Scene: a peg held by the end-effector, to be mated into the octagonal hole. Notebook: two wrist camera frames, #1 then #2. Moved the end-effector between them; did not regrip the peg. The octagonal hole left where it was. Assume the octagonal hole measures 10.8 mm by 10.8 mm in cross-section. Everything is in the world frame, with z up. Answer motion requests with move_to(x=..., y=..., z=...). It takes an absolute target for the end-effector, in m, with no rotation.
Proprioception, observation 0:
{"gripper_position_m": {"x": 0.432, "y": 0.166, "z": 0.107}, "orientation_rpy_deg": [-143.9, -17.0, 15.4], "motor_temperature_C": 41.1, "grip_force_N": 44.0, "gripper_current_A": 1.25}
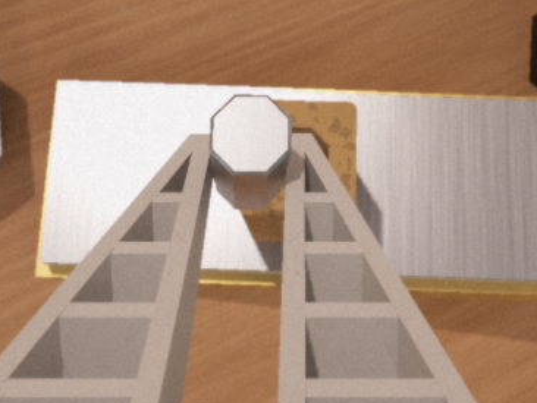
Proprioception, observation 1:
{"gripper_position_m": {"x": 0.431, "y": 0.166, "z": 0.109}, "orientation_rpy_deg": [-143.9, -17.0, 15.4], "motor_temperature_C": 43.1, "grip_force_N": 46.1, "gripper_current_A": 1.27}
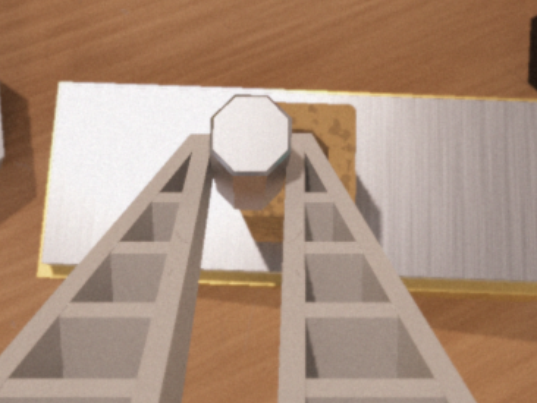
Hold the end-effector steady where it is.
move_to(x=0.431, y=0.166, z=0.109)

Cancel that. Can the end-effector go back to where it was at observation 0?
move_to(x=0.432, y=0.166, z=0.107)
